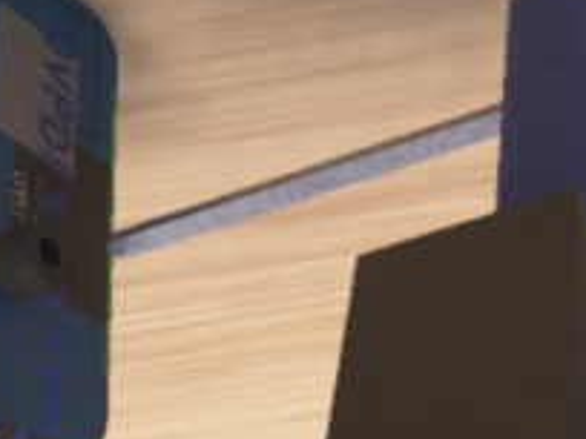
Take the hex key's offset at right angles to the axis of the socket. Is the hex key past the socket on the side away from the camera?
Yes

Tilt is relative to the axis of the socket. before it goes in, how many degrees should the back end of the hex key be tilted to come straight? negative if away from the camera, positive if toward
-2°

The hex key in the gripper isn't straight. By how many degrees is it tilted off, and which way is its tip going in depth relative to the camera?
2°, tip away from the camera

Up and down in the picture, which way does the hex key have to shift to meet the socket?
Up

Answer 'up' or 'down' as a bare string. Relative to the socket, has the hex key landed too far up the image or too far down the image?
down
